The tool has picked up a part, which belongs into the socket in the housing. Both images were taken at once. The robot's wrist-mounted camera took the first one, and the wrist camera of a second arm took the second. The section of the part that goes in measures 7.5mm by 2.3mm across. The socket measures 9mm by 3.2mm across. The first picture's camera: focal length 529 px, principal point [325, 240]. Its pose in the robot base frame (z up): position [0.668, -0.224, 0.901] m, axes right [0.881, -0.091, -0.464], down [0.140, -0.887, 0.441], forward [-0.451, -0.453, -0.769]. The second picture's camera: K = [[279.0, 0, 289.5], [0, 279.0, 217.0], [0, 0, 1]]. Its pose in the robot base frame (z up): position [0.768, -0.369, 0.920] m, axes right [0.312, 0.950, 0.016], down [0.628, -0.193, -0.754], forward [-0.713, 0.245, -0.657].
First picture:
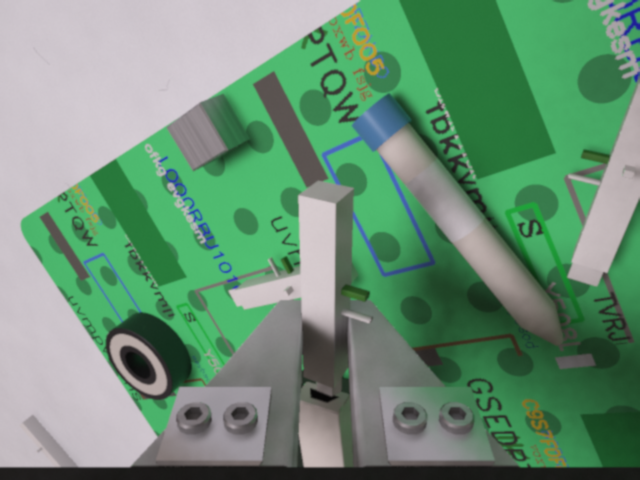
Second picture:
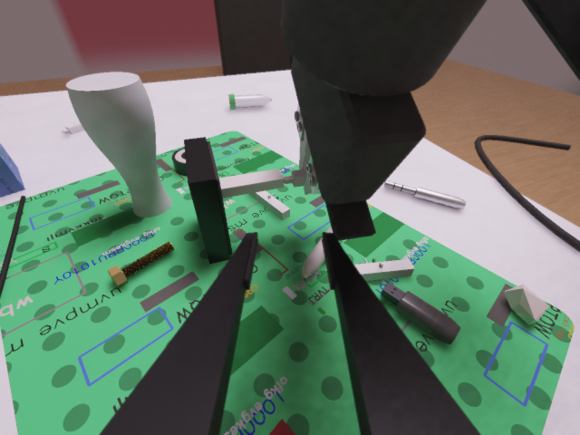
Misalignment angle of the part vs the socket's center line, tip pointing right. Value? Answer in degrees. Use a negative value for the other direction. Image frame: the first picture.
-5
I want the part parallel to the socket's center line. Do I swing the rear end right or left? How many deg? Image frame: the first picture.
5° left
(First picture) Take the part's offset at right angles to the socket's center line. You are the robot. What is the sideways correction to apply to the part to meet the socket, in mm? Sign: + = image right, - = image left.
-1 mm
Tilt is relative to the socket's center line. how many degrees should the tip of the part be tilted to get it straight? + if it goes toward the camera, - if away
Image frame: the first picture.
+3°
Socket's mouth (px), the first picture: [321, 396]
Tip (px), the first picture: [326, 390]
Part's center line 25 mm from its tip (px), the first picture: [326, 313]
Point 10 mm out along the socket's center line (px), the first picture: [318, 366]
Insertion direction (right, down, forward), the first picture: [0.09, 0.89, 0.45]
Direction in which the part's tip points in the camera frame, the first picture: [0.00, 0.87, 0.50]
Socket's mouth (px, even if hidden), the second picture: [281, 177]
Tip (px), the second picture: [283, 179]
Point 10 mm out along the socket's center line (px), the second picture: [295, 175]
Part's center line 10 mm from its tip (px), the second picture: [297, 178]
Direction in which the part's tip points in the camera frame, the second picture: [-0.98, 0.13, -0.17]
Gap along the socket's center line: 1 mm
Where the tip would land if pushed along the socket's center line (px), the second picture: [281, 180]
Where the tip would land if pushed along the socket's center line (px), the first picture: [326, 394]
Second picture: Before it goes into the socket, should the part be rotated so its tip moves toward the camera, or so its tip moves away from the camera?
It should be rotated so its tip moves toward the camera.
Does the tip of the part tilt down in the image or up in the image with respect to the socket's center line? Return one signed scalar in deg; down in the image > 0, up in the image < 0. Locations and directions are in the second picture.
-3
